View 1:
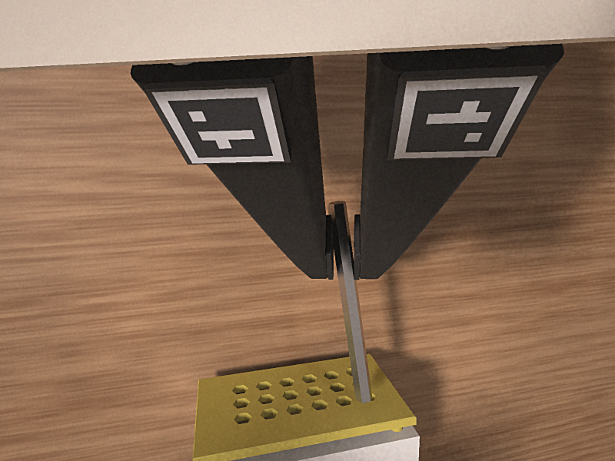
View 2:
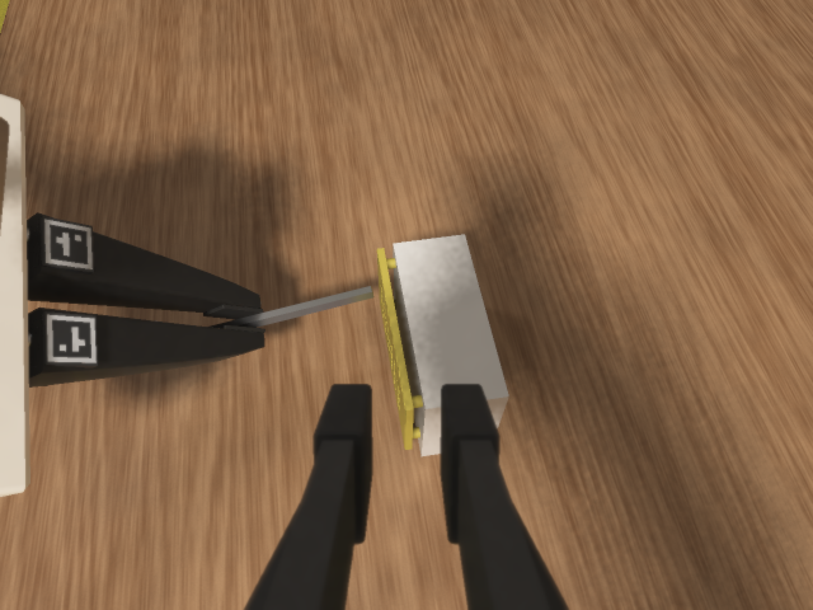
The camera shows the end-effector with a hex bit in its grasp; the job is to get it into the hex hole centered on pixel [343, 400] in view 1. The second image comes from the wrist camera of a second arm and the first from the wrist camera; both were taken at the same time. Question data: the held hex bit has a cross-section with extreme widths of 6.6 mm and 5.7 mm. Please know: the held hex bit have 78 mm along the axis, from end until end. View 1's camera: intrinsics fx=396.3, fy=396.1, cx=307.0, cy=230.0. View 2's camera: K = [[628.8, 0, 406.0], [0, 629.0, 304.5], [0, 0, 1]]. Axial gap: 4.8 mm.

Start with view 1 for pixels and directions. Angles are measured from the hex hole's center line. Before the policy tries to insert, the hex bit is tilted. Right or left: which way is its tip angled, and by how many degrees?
Right, 7.1 degrees
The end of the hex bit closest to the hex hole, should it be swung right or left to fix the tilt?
It should be swung left.
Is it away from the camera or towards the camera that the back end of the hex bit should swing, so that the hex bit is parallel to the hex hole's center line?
Away
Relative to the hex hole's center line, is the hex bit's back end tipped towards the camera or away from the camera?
Towards
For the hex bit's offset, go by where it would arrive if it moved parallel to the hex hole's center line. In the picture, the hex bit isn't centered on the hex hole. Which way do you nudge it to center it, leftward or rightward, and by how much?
Leftward, 8.0 mm
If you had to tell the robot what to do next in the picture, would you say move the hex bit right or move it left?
I'd say move it left.
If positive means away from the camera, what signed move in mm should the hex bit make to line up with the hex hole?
+4.6 mm
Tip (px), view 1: x=364, y=398
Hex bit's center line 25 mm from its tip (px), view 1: x=356, y=341
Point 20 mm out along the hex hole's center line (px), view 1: x=343, y=356
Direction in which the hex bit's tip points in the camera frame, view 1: [0.16, 0.96, 0.24]
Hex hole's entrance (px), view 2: x=384, y=309
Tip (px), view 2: x=372, y=291
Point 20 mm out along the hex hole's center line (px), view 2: x=342, y=315
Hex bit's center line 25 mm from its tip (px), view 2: x=319, y=305
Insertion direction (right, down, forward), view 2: [0.99, -0.14, 0.09]
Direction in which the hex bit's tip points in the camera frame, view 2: [0.96, -0.25, 0.15]
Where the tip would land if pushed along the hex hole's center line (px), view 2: x=382, y=290
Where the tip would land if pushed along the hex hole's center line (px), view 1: x=364, y=409
